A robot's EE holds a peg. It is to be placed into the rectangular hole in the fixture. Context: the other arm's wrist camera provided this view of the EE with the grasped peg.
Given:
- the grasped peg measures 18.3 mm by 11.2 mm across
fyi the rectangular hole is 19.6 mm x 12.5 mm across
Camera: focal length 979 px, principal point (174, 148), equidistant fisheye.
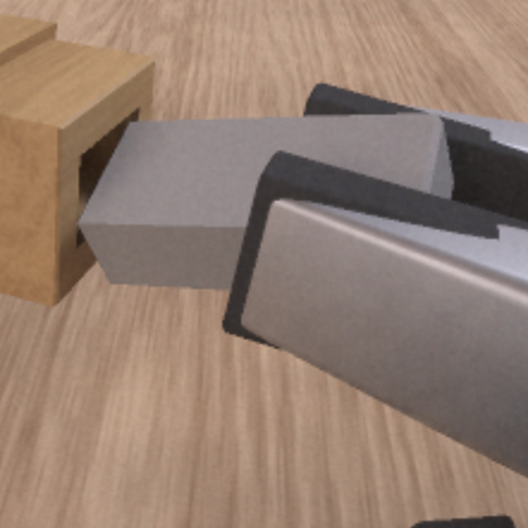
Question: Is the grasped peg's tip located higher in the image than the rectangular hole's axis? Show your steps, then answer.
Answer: Tip at (115, 201), rectangular hole at (109, 174)
Gap along the axis ≈ 1.5 mm
Pushed straight in, it lands at (104, 198)
Its miss has a component of 24.8 px toward the bottom of the picture
Scale that way ≈ 7.75 px/mm
Offset = 24.8 / 7.75 = 3.2 mm
Answer: no

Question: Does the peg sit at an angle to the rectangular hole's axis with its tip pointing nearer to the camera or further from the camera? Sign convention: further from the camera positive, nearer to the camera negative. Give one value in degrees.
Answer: 11

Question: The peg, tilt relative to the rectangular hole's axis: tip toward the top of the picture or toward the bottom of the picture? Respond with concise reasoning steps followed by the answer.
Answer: Tip at (115, 201)
10 mm back along its center line: (185, 202)
If it were straight, that would be at (188, 217)
The difference has a component of 14.4 px toward the top of the picture
At about 8.01 px/mm, that's 14.4 / 8.01 = 1.8 mm
Its back end leans asin(1.8 / 10) = 10° that way, so its tip points toward the bottom of the picture
Answer: down

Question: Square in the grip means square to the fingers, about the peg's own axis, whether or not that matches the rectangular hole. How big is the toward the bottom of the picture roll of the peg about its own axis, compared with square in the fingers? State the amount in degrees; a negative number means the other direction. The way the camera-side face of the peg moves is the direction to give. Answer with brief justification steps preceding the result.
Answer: Across its tip, its midline runs from (91, 249) to (137, 156)
Square in the fingers, that would run from (83, 225) to (144, 179)
So it's rolled about 25° toward the bottom of the picture
Answer: 25

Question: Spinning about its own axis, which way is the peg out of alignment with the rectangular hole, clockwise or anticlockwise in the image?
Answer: It's out anticlockwise.

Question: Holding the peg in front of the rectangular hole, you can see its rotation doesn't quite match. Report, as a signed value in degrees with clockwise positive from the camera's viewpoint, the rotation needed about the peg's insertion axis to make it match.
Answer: +24 degrees

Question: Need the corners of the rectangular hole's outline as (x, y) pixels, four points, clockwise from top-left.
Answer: (79, 155), (139, 106), (134, 190), (76, 249)

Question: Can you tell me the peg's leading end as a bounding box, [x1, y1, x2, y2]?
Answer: [76, 130, 149, 274]

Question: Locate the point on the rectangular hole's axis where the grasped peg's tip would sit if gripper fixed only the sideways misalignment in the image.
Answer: (120, 176)
